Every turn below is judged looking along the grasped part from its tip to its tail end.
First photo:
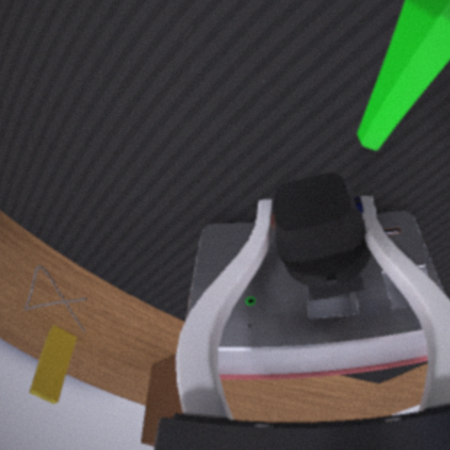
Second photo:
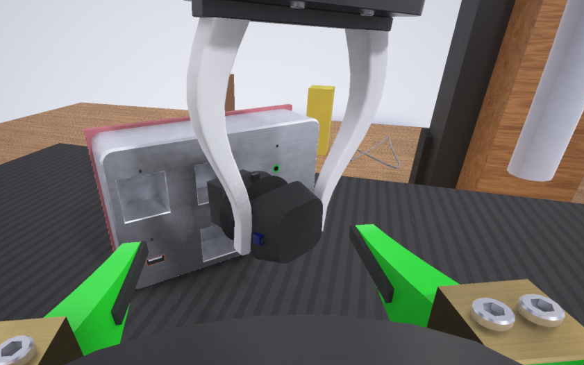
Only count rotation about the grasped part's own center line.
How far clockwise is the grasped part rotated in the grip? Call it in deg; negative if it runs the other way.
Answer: 4.9
